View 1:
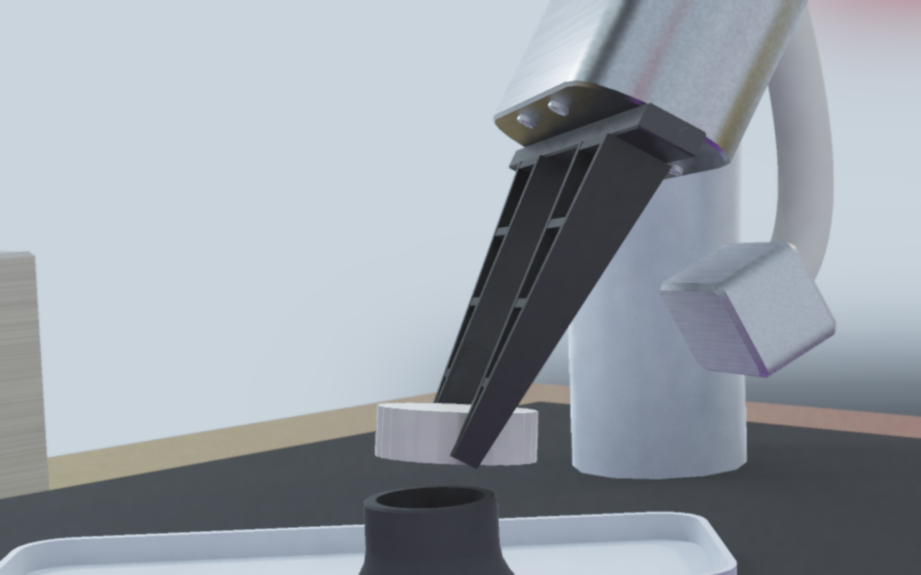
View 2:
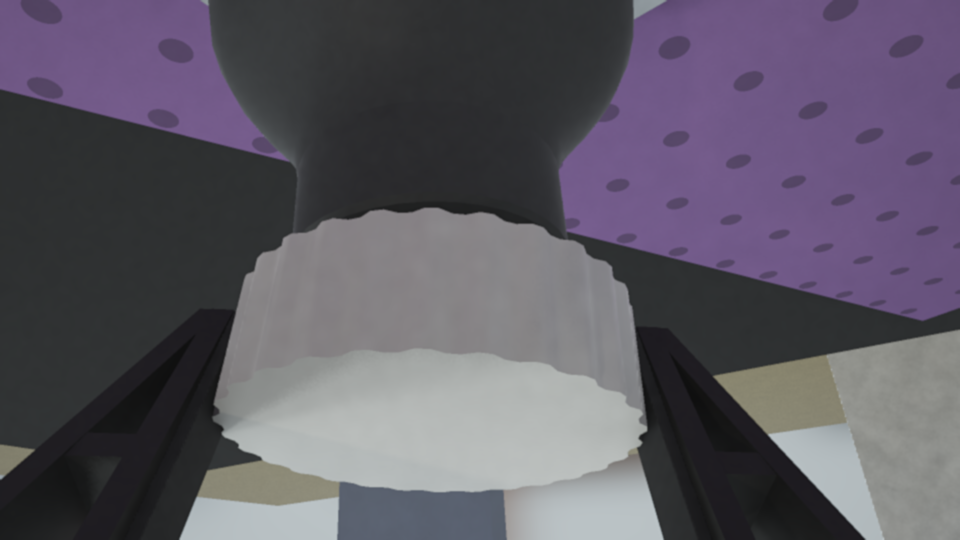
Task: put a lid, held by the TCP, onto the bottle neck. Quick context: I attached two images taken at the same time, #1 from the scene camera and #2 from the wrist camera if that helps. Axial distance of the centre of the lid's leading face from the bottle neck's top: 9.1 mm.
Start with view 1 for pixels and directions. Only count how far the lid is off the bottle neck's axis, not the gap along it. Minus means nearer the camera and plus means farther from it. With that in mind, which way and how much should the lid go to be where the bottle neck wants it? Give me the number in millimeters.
-1 mm
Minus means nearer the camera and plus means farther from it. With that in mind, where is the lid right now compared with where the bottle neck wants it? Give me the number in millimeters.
+1 mm
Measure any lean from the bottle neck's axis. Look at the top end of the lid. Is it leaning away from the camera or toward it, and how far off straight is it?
Away from the camera, 5 degrees
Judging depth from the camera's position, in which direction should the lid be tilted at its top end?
Toward the camera's position
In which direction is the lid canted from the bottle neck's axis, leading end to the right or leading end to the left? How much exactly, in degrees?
Left, 5°
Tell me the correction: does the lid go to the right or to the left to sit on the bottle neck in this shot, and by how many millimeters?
To the left, 6 millimeters
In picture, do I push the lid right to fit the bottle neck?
No
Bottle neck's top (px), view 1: [430, 497]
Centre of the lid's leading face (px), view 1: [455, 458]
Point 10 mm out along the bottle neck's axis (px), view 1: [428, 456]
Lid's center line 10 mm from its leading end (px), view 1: [457, 416]
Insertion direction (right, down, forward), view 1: [0.04, 1.00, 0.08]
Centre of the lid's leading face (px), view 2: [439, 324]
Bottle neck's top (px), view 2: [432, 273]
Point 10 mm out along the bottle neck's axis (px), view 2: [434, 353]
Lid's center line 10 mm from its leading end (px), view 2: [433, 419]
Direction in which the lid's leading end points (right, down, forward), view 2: [0.01, -0.84, 0.54]
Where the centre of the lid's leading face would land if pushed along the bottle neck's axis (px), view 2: [436, 246]
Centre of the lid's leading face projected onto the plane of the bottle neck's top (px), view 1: [457, 495]
